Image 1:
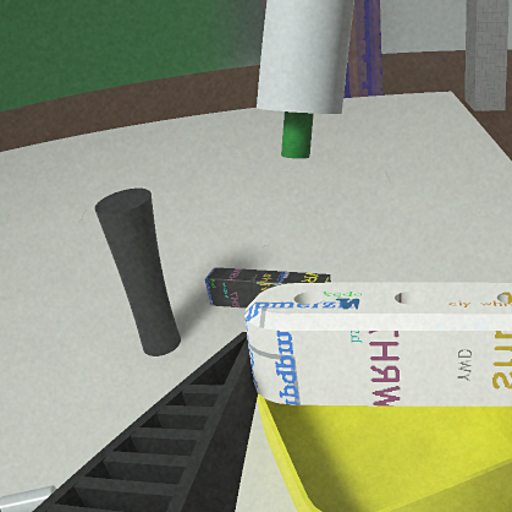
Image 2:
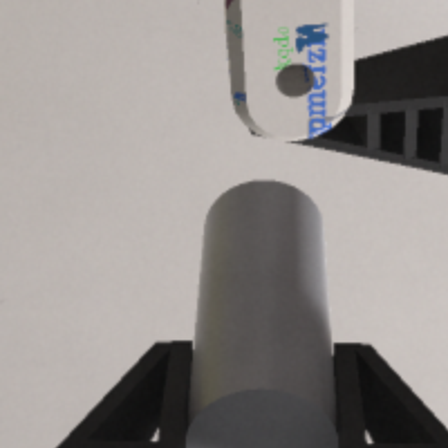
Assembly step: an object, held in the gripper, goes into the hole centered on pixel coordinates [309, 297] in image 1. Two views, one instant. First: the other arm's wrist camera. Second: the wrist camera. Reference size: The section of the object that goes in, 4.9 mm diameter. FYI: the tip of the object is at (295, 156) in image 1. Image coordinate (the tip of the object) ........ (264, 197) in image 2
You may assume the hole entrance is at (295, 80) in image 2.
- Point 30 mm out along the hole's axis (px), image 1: (298, 119)
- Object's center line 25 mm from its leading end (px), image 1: (309, 8)
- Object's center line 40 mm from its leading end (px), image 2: (262, 415)
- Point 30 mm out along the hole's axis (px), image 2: (320, 215)
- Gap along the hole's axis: 23 mm
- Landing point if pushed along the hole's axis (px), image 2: (251, 96)
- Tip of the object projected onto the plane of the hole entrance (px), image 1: (304, 284)
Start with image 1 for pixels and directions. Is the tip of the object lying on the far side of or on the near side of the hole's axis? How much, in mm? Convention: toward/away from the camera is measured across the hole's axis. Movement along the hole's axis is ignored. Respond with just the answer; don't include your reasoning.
Far side, 6 mm
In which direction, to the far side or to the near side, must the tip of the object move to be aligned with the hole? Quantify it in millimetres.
Near side, 6 mm
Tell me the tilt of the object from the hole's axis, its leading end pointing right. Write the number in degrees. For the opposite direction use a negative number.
-7
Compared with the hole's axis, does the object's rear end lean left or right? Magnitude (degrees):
Right, 7°
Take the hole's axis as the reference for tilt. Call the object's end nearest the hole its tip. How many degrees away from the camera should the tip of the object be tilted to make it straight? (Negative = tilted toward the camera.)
3°
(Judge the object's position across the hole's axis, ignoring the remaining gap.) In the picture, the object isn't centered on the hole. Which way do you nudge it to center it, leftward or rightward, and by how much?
Rightward, 1 mm
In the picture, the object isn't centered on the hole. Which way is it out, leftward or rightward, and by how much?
Leftward, 1 mm
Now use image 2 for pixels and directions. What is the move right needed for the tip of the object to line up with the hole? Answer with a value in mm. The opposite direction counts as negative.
6
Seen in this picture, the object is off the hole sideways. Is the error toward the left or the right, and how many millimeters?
Toward the left, 6 mm
